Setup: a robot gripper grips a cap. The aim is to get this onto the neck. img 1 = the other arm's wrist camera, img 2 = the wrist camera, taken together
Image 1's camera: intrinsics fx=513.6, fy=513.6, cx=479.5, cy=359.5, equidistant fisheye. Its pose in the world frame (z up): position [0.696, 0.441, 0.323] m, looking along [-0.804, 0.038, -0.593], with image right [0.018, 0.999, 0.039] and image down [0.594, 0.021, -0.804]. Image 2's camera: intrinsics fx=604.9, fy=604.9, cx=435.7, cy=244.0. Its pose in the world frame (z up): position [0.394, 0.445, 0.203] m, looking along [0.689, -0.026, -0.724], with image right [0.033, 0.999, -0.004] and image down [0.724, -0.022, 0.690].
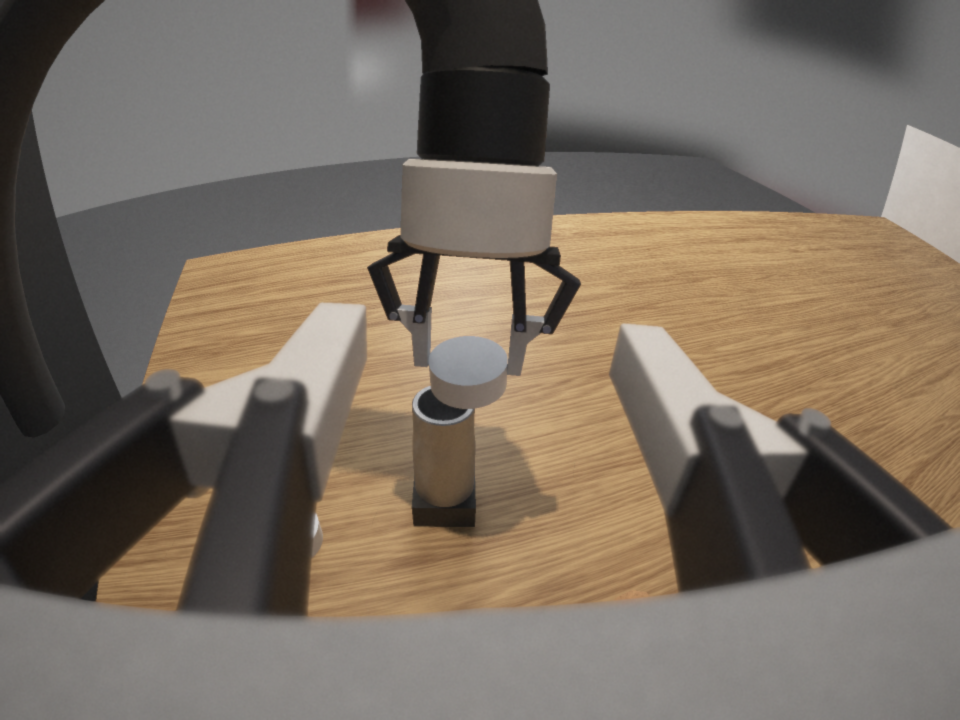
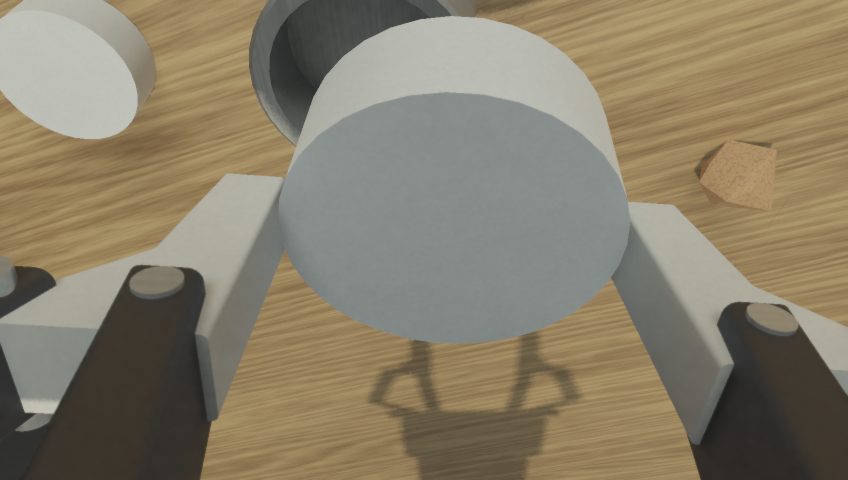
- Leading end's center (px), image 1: [468, 382]
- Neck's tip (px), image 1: [443, 402]
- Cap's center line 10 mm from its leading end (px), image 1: [468, 370]
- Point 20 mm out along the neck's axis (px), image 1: [443, 378]
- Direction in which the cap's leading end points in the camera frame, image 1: [0.00, 0.78, 0.62]
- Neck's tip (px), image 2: [364, 83]
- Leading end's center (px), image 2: [455, 159]
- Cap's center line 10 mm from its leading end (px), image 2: [453, 202]
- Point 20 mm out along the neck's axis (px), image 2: [353, 147]
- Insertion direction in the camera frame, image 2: [0.00, -0.69, 0.72]
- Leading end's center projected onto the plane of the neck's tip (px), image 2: [453, 95]
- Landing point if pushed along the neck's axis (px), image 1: [467, 406]
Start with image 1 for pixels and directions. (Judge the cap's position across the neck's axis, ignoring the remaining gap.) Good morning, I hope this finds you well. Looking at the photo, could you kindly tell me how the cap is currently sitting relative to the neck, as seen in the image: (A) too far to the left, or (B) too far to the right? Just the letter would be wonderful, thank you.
B
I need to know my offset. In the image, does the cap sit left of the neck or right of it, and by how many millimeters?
Right of it, 16 mm
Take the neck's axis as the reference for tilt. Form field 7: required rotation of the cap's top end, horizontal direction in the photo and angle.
Right, 3°
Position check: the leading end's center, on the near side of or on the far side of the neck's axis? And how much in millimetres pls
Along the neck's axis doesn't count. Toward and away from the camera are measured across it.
Near side, 3 mm
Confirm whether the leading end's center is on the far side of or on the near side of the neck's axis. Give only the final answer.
Near side
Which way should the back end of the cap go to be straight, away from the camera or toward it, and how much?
Away from the camera, 2 degrees.
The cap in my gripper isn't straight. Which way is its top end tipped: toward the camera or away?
Toward the camera.
